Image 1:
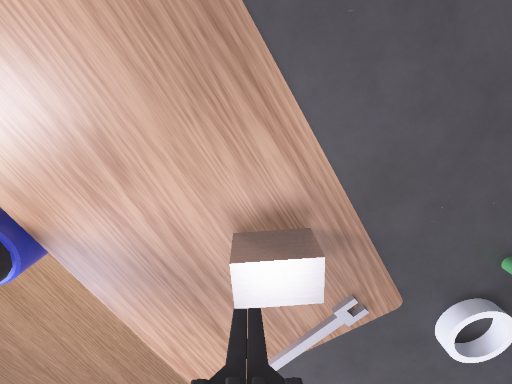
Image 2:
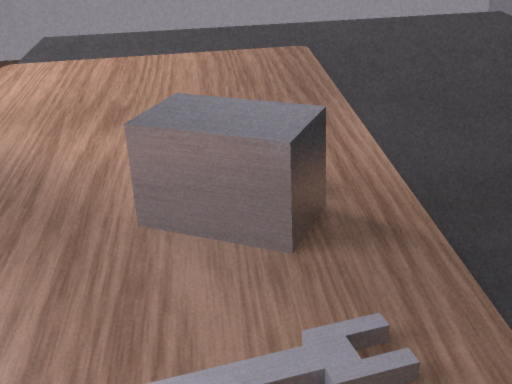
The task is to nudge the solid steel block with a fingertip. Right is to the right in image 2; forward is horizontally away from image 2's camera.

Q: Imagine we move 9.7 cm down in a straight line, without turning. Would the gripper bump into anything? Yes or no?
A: No
